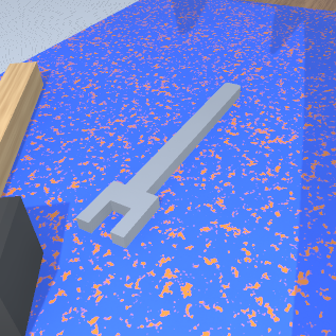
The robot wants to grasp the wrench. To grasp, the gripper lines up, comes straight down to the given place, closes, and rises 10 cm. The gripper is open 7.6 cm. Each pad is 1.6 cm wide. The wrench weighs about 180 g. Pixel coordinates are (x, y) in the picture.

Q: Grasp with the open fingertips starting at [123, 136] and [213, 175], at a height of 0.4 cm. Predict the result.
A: It's held firmly, and lifts cleanly.
